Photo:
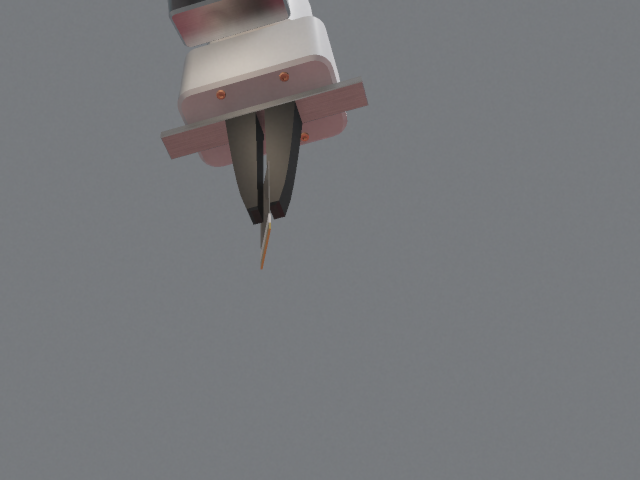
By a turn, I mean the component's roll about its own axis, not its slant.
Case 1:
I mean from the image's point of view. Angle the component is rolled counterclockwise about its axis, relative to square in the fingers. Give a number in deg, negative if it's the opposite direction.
-27
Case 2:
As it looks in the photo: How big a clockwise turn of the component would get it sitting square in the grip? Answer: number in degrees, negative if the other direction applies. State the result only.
-27
